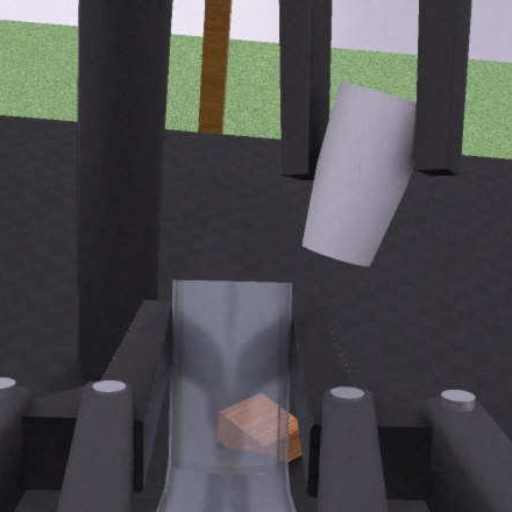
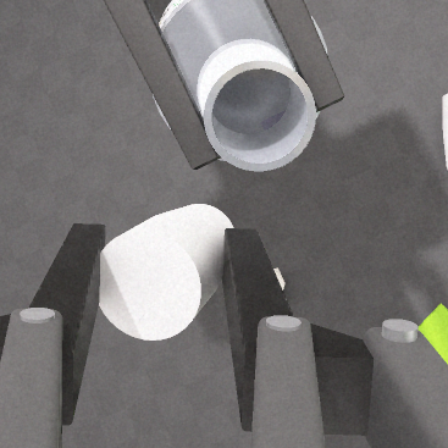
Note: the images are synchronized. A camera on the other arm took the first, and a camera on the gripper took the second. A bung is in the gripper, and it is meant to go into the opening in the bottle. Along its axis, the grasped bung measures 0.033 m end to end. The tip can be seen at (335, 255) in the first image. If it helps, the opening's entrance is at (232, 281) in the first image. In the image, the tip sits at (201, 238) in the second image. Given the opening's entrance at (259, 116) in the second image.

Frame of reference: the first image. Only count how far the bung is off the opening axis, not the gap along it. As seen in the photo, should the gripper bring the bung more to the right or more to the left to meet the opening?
It should bring it more to the left.
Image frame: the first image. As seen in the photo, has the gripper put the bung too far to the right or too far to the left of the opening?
It has put it too far to the right.
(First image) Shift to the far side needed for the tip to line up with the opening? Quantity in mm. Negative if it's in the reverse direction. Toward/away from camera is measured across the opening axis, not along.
-17.1
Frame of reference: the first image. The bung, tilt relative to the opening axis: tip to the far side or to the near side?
far side
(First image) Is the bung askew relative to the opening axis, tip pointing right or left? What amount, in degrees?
left, 15.7 degrees
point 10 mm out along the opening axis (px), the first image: (233, 228)
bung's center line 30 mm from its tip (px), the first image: (381, 111)
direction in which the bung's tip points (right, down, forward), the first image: [-0.29, 0.94, 0.16]
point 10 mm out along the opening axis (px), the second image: (263, 125)
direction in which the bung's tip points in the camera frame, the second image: [0.32, -0.21, 0.92]
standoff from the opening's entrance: 5.9 mm
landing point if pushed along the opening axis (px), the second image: (200, 230)
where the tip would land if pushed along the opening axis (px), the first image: (335, 284)
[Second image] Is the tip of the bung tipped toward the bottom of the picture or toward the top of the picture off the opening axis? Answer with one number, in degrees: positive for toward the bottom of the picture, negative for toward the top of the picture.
1.3
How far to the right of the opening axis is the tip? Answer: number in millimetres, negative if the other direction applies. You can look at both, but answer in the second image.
-11.5
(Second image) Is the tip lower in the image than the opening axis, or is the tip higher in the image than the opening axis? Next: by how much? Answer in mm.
lower, 23.7 mm
